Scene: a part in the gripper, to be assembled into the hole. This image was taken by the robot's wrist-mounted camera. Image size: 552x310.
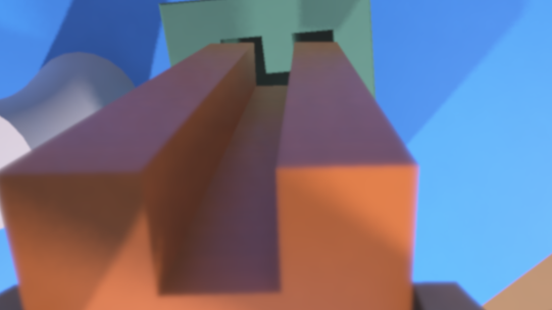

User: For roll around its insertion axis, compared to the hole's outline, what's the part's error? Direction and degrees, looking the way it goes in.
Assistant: Clockwise 5°
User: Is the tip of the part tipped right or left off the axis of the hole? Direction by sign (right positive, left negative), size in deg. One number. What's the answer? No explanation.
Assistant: -2
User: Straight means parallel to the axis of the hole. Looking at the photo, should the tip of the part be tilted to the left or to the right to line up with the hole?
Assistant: To the right.
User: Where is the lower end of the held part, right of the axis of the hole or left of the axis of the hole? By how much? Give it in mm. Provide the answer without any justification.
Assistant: 0.0 mm
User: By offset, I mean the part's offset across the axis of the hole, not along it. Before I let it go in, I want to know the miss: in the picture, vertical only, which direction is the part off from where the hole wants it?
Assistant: Up
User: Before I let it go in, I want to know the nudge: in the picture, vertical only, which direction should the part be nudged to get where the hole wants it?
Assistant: Down
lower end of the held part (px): (276, 105)
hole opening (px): (283, 91)
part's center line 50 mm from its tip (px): (267, 147)
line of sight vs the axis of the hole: 11 deg
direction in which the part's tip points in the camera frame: [-0.04, -0.36, 0.93]
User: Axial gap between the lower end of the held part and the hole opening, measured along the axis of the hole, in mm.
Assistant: Can't tell exactly when looking along the axis: probably 10 to 32 mm. A look from the side would help.
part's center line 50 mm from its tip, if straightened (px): (258, 148)
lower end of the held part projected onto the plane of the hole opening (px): (283, 89)
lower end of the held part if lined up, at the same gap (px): (276, 107)
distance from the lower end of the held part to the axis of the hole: 0.6 mm
